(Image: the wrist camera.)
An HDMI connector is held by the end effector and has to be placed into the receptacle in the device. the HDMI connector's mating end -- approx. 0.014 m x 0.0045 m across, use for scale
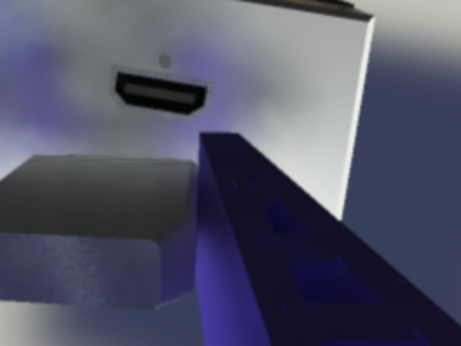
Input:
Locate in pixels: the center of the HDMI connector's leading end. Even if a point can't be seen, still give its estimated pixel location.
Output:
(120, 172)

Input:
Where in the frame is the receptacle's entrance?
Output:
(159, 94)

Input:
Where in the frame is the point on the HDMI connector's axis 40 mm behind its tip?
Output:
(68, 259)

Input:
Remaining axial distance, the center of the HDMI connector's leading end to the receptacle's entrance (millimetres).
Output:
Can't tell exactly from nearly end-on: roughly 19 to 33 mm. A side view would settle it.

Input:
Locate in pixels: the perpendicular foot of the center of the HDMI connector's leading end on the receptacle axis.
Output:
(165, 130)

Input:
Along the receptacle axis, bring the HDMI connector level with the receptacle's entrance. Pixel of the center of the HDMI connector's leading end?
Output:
(122, 129)

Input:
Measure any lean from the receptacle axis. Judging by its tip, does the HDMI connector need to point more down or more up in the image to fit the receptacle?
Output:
up

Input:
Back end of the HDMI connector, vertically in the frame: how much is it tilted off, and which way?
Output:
6.9°, up

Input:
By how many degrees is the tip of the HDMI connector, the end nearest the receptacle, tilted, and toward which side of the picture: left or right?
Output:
5.5° to the right

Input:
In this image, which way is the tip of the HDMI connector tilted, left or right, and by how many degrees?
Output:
Right, 5.5 degrees

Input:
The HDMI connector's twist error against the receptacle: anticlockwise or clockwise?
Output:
The twist error is anticlockwise.

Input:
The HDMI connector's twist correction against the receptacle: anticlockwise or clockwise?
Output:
The twist correction is clockwise.

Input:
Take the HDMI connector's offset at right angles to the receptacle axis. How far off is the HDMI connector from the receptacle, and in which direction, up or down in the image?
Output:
5.7 mm down

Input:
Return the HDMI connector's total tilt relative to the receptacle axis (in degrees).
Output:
8.8 degrees
